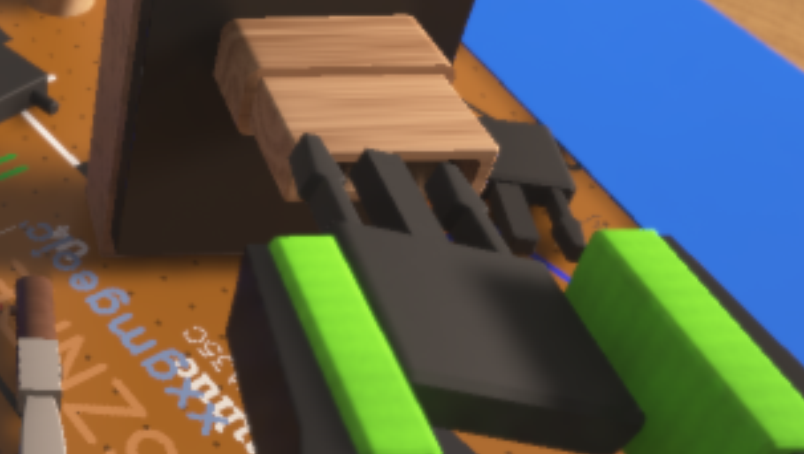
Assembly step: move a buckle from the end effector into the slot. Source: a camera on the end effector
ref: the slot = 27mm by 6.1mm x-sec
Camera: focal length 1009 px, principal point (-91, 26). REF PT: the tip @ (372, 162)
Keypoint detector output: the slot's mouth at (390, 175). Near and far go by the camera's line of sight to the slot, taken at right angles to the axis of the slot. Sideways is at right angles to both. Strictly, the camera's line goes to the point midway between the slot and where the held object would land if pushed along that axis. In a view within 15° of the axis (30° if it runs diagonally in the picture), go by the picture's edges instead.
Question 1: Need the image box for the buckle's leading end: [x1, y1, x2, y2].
[286, 132, 457, 191]
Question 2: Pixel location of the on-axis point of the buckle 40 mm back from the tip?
(503, 407)
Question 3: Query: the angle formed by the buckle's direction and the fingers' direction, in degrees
2°
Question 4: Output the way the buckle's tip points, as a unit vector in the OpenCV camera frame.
[0.02, -0.55, 0.83]
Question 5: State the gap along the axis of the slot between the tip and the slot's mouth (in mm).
10 mm
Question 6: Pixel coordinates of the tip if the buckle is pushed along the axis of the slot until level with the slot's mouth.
(345, 118)
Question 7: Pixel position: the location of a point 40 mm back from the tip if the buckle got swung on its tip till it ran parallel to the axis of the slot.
(519, 407)
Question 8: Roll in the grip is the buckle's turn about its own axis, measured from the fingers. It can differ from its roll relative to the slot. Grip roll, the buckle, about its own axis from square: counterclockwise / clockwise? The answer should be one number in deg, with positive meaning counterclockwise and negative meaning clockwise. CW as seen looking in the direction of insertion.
-15
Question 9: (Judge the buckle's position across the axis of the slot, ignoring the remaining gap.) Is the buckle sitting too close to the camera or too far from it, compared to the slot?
Too close
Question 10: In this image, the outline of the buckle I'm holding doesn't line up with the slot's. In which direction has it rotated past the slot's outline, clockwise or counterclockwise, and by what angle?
Clockwise, 15°.
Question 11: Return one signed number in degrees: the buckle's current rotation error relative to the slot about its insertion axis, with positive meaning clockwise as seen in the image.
15
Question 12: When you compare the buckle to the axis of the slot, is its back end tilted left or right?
left
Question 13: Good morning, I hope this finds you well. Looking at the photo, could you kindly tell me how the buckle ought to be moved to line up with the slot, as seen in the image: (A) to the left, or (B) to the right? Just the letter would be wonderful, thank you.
B
